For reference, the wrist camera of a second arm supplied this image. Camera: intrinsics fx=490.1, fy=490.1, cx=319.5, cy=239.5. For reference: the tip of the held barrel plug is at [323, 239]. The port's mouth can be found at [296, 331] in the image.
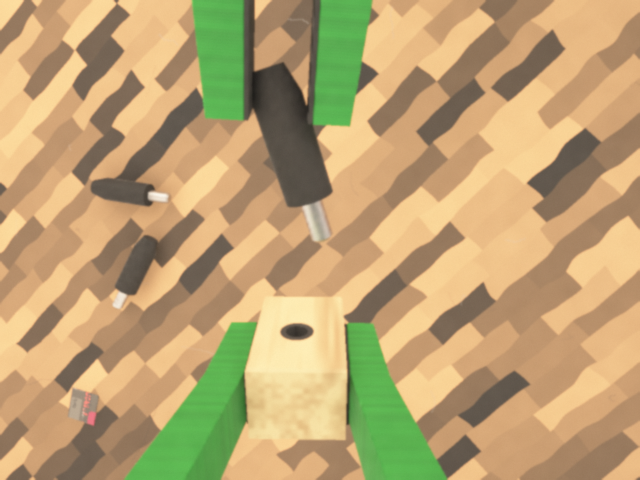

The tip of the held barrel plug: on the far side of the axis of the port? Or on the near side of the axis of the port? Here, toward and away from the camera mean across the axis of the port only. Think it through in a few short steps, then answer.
Leading end at [323, 239], port at [296, 331]
Gap along the axis ≈ 28.4 mm
Pushed straight in, it lands at [322, 339]
Its miss has a component of 8.0 px to the near side
Scale that way ≈ 1.96 px/mm
Offset = 8.0 / 1.96 = 4.1 mm
Answer: near side
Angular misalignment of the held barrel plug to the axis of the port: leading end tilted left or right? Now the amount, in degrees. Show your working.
Leading end at [323, 239]
30 mm back along its center line: [284, 119]
If it were straight, that would be at [323, 113]
The difference has a component of 39.5 px left
At about 4.45 px/mm, that's 39.5 / 4.45 = 8.9 mm
Its rear end leans asin(8.9 / 30) = 17° that way, so its leading end points right
Answer: 17 degrees right
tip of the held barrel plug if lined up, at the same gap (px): [295, 233]
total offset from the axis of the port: 8.1 mm
